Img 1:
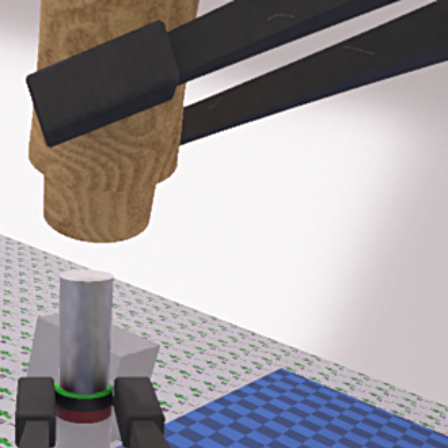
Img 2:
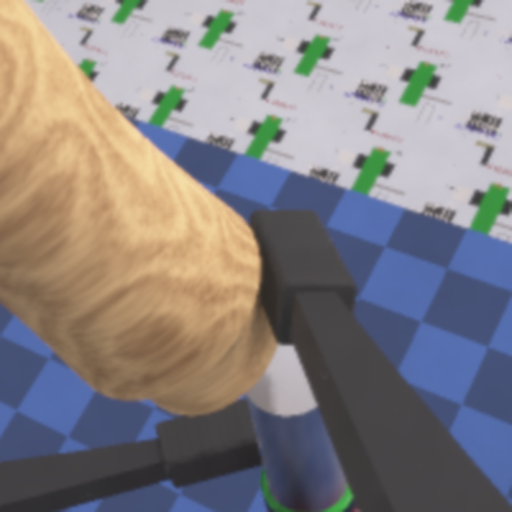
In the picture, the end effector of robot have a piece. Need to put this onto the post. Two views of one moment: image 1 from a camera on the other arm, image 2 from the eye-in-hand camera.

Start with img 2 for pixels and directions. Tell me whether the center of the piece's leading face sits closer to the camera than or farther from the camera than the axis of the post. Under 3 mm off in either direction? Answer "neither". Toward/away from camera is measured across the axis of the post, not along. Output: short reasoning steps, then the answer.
Img 2: leading end at (207, 338), post at (288, 378)
Img 1: leading end at (96, 215), post at (86, 275)
Let g be the gap along the axis, d the offset away from img 2's camera, and s the offset to the right in img 2
s ≈ -10.0 mm
In img 2 it looks 7.1 mm out along the axis: 0.58 g + 0.81 d + 0.04 s = 7.1
In img 1 it looks 12.6 mm out along the axis: 0.98 g + 0.21 s = 12.6
Solving: g = 15.0 mm, d = -1.5 mm
Final answer: neither
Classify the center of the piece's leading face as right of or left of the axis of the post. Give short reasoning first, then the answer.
Leading end at (207, 338), post at (288, 378)
Gap along the axis ≈ 15.1 mm
Pushed straight on, it lands at (223, 399)
Its miss has a component of 67.7 px left
Scale that way ≈ 6.77 px/mm
Offset = 67.7 / 6.77 = 10.0 mm
Final answer: Left
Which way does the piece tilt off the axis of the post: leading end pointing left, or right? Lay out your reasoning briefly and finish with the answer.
Leading end at (207, 338)
30 mm back along its center line: (85, 231)
If it were straight, that would be at (167, 189)
The difference has a component of 89.7 px left
At about 8.15 px/mm, that's 89.7 / 8.15 = 11.0 mm
Its rear end leans asin(11.0 / 30) = 22° that way, so its leading end points right
Final answer: Right
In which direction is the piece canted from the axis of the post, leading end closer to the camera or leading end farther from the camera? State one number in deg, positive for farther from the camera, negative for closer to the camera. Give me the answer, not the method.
4
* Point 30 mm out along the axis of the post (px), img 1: (90, 139)
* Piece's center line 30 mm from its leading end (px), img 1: (112, 61)
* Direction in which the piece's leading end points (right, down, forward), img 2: [0.59, 0.52, 0.62]
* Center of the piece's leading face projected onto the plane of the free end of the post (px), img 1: (93, 284)
